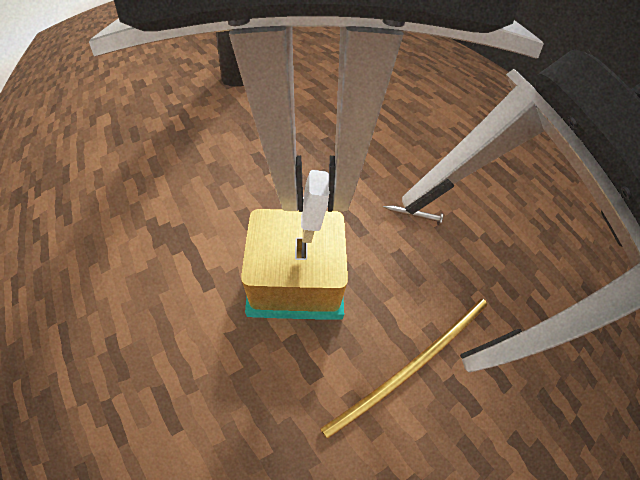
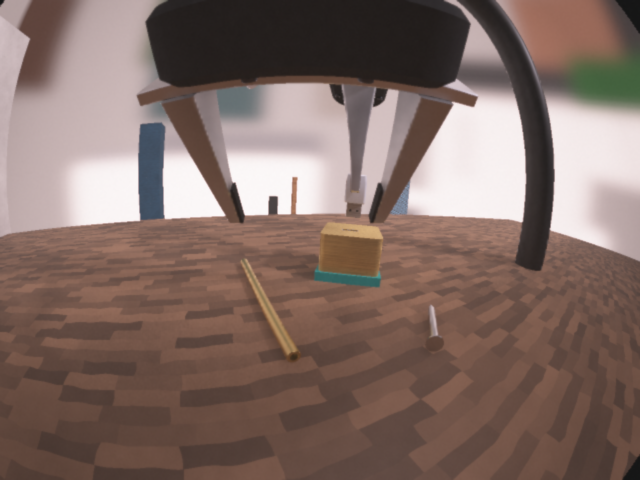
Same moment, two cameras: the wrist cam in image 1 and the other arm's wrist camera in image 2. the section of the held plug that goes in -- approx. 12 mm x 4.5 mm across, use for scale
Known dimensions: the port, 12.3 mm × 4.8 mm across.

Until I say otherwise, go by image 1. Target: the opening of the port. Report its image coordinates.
(301, 248)
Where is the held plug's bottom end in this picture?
(307, 233)
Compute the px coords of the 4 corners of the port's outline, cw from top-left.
(297, 238), (306, 238), (305, 258), (296, 258)
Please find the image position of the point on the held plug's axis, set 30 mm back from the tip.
(317, 189)
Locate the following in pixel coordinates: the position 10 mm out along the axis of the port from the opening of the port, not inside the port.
(301, 237)
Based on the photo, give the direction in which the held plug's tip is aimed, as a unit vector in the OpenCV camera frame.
[-0.18, 0.58, 0.79]
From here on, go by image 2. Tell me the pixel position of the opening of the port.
(350, 230)
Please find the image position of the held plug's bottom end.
(353, 216)
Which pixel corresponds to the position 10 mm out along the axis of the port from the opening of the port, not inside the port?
(351, 218)
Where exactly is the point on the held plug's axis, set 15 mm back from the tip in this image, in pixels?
(354, 198)
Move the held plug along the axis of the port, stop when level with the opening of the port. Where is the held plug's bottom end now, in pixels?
(351, 230)
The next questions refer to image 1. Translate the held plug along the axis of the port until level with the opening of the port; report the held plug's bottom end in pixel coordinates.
(306, 246)
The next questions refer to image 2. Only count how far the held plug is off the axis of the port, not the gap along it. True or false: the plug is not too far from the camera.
True
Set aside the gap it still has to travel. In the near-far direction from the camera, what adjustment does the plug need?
Move it farther from the camera.
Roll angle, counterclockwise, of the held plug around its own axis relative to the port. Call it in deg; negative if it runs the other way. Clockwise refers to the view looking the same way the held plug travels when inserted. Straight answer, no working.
0
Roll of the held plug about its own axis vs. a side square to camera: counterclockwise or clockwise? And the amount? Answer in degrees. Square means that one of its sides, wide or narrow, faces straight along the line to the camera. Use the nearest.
Hard to tell from this view: probably between 23° clockwise and 9° counterclockwise. I'd look again from closer, or from another side.
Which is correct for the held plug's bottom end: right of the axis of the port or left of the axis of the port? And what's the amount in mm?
Right, 1 mm
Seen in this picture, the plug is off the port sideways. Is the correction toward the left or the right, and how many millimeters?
Toward the left, 1 mm
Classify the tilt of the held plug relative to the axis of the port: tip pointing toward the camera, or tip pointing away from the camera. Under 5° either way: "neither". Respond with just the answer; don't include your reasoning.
Away
